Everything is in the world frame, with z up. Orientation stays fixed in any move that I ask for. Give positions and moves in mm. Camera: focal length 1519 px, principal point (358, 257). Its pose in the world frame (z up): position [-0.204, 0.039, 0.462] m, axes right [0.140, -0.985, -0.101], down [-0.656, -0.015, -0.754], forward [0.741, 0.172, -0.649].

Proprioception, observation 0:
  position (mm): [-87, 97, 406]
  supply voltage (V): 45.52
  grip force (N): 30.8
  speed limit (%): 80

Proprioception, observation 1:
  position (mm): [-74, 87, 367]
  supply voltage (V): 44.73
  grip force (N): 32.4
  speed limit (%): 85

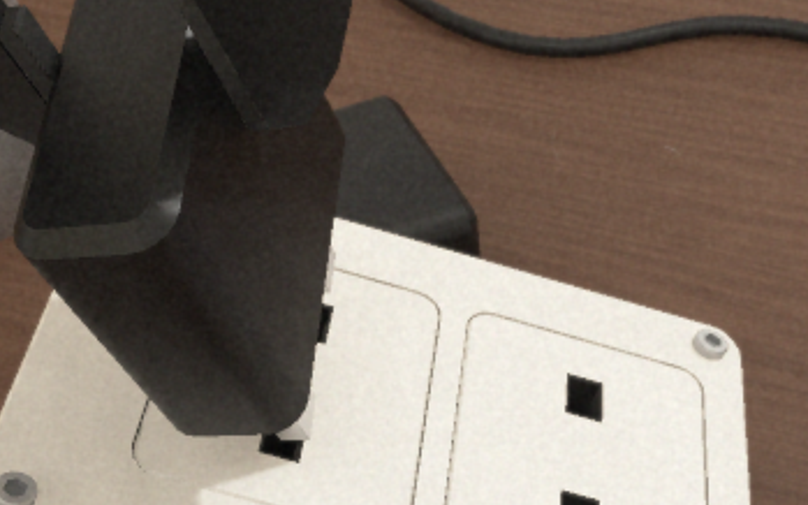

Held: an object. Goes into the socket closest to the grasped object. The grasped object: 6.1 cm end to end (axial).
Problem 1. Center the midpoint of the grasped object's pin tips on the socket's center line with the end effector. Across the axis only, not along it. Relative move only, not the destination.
[0, 0, 0]
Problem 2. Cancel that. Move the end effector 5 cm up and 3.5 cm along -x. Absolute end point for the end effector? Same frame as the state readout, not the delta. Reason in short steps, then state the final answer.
Now at [-74, 87, 367]
Move by [-35, 0, 50]
x: -74 - 35 = -109
y: 87 + 0 = 87
z: 367 + 50 = 417
=> [-109, 87, 417]
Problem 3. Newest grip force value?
32.4 N
